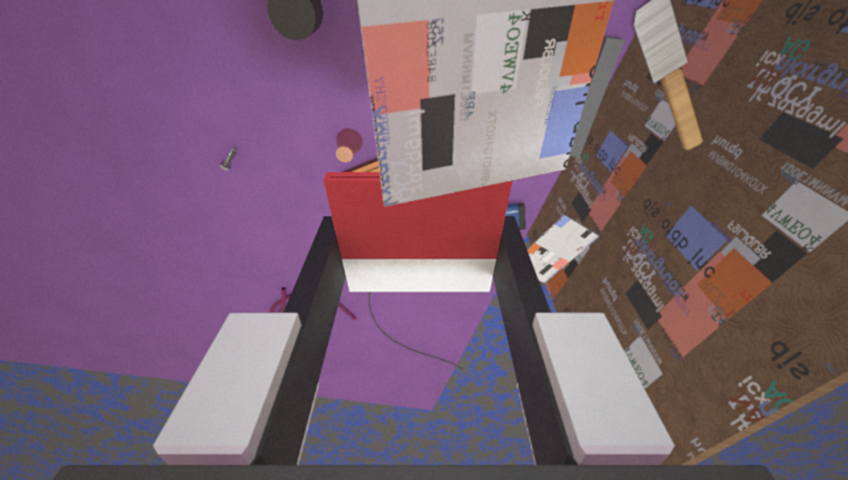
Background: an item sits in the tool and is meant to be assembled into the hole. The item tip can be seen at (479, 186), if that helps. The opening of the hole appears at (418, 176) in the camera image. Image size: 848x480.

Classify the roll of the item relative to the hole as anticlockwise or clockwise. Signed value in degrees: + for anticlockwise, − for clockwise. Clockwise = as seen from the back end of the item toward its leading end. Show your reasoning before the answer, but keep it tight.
Across its leading end, its midline runs from (389, 204) to (560, 169)
Matched to the hole, that would run from (387, 188) to (571, 184)
So it's rolled about 17° anticlockwise
Answer: 17
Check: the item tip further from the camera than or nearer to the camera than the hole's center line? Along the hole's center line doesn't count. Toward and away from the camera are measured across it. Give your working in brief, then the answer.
Leading end at (479, 186), hole at (418, 176)
Gap along the axis ≈ 4.7 mm
Pushed straight in, it lands at (477, 199)
Its miss has a component of 20.5 px nearer to the camera
Scale that way ≈ 2.0 px/mm
Offset = 20.5 / 2.0 = 10.2 mm
Answer: Nearer
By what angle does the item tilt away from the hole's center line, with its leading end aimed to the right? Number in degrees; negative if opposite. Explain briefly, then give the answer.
Leading end at (479, 186)
30 mm back along its center line: (490, 73)
If it were straight, that would be at (493, 74)
The difference has a component of 3.5 px to the left
At about 4.59 px/mm, that's 3.5 / 4.59 = 0.8 mm
Its back end leans asin(0.8 / 30) = 2° that way, so its leading end points to the right
Answer: 2
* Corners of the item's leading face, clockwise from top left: (388, 203), (559, 168), (560, 170), (389, 206)
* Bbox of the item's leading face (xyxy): [388, 168, 560, 206]
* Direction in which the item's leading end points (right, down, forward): [0.02, 0.72, 0.69]
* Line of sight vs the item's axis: 55°
